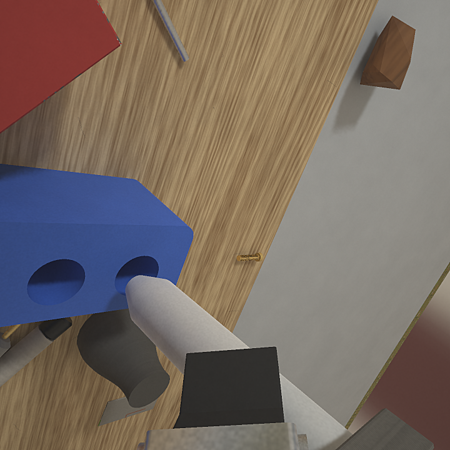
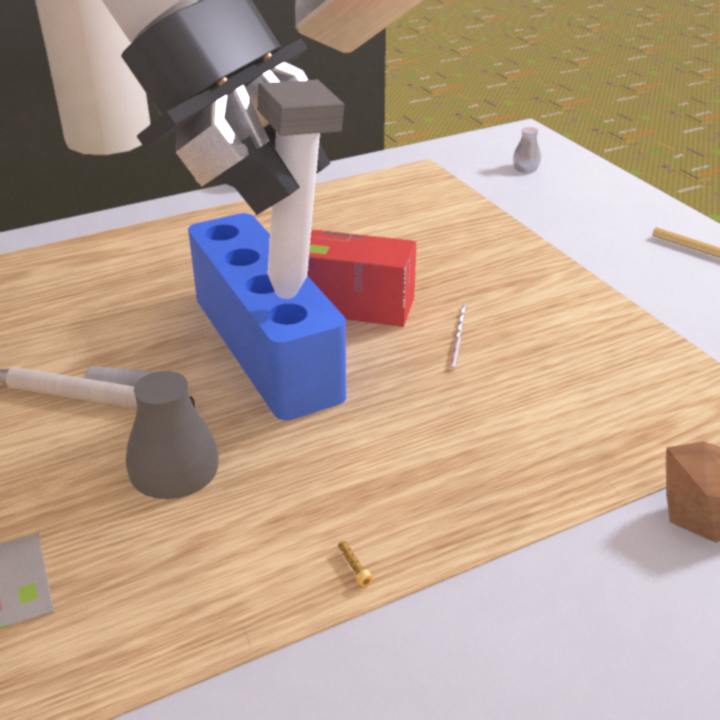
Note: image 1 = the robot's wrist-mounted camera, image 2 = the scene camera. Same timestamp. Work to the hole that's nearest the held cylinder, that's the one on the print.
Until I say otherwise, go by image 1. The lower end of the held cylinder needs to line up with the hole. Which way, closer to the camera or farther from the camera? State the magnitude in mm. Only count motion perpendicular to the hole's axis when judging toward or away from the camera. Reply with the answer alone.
4.5 mm farther
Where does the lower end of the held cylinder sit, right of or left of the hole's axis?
left
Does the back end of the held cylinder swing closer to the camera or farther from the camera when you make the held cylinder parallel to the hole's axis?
farther
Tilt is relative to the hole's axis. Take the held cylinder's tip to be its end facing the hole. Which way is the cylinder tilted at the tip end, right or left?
Left
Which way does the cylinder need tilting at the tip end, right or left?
Right
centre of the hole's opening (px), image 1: [137, 276]
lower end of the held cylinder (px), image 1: [136, 286]
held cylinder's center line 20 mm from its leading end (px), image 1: [168, 316]
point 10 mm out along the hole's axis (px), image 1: [149, 291]
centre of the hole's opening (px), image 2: [287, 313]
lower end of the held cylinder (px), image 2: [285, 293]
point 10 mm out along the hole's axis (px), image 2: [286, 295]
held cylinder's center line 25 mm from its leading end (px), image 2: [289, 246]
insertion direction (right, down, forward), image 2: [0.01, 0.81, 0.58]
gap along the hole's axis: 8.2 mm
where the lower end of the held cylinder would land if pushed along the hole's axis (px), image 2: [286, 308]
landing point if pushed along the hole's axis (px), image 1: [126, 273]
